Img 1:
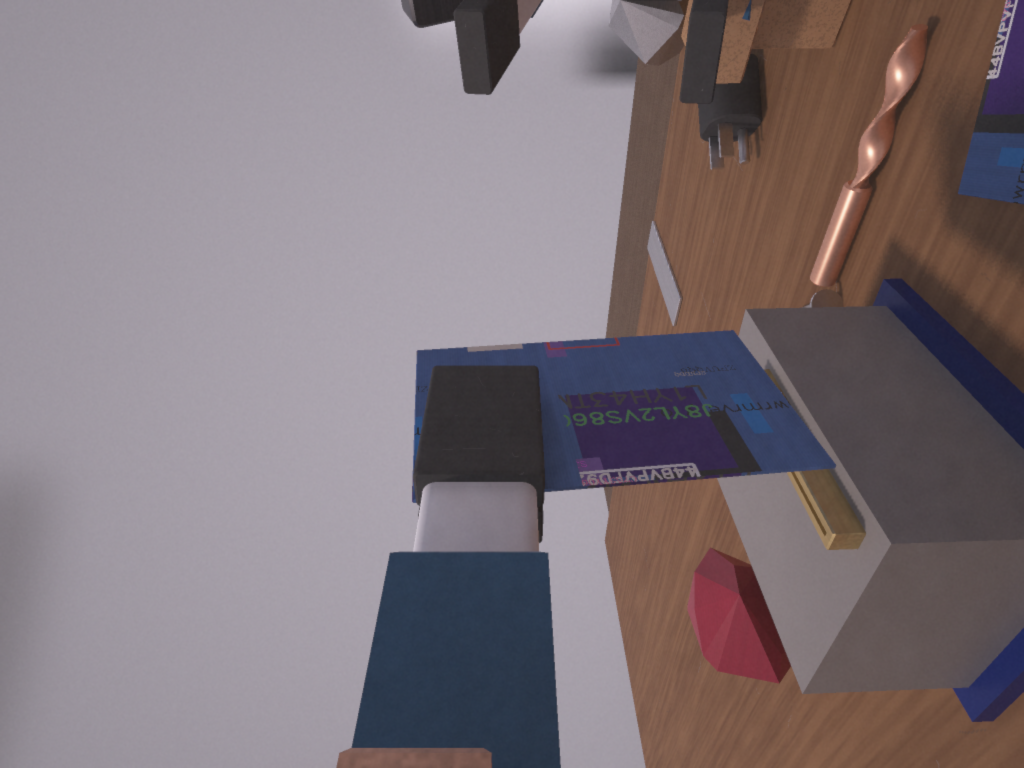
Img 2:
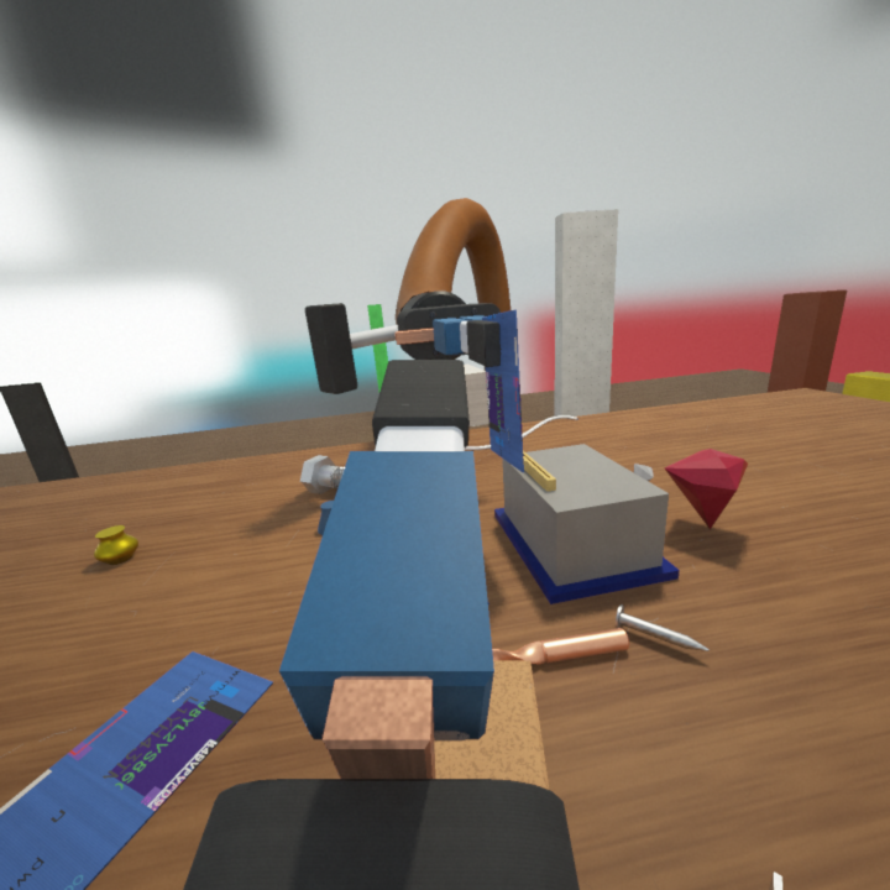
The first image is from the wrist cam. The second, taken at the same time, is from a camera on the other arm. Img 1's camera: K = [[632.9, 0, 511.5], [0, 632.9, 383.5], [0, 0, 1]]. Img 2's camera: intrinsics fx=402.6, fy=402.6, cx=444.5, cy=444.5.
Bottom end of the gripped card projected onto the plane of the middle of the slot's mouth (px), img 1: (796, 388)
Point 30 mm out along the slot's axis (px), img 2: (530, 415)
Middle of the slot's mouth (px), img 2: (531, 461)

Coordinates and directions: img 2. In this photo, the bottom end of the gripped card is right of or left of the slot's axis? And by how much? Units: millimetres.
Left, 16 mm

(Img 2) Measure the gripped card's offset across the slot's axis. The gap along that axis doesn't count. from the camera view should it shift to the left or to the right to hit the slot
to the right
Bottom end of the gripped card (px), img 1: (777, 389)

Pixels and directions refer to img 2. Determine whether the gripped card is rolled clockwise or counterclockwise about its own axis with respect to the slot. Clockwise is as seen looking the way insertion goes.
Counterclockwise

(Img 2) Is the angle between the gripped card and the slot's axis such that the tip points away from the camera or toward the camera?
Toward

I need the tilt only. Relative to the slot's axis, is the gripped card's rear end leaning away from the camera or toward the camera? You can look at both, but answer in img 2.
Away
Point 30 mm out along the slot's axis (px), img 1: (662, 451)

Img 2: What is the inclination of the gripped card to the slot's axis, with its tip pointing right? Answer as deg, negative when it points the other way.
1

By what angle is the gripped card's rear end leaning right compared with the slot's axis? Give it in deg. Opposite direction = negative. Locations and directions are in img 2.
-1
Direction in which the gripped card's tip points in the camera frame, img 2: [0.09, 0.96, 0.25]
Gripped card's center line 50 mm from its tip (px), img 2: (500, 378)
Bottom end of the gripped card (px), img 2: (505, 460)
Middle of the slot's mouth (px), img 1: (779, 448)
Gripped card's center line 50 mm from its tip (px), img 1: (570, 404)
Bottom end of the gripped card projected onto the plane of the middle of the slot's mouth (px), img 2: (505, 466)
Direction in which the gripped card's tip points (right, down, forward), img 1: [0.99, -0.07, 0.08]
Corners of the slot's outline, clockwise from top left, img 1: (746, 381), (824, 529), (822, 533), (745, 385)

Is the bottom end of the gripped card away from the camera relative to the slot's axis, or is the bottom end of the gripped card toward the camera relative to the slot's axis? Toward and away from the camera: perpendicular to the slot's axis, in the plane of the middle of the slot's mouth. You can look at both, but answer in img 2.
Toward
